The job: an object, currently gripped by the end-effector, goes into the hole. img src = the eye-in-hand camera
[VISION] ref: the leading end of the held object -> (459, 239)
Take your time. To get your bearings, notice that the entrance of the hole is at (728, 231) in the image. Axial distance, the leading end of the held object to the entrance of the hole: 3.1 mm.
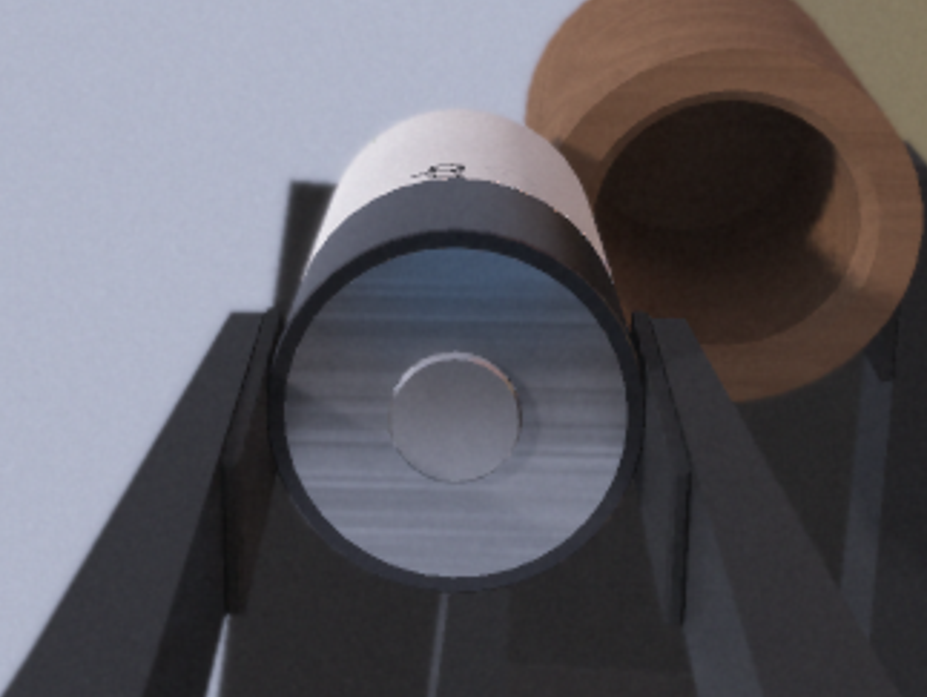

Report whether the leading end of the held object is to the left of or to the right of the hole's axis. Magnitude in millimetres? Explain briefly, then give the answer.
Tip at (459, 239), hole at (728, 231)
Gap along the axis ≈ 3.1 mm
Pushed straight in, it lands at (459, 229)
Its miss has a component of 263.2 px left
Scale that way ≈ 8.02 px/mm
Offset = 263.2 / 8.02 = 32.8 mm
Answer: Left, 32.8 mm
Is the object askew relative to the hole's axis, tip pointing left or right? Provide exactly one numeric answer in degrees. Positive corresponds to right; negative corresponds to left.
-2
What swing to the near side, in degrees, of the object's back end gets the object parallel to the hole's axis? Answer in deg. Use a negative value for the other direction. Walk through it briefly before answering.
If it were straight, the object would be seen about 24° from end-on
It's seen about 14° from end-on
Its back end leans 24 - 14 = 10° to the near side, so its tip points to the far side
Answer: -10
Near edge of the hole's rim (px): (707, 107)
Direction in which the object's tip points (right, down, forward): [0.04, -0.14, 0.99]
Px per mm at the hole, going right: 8.1
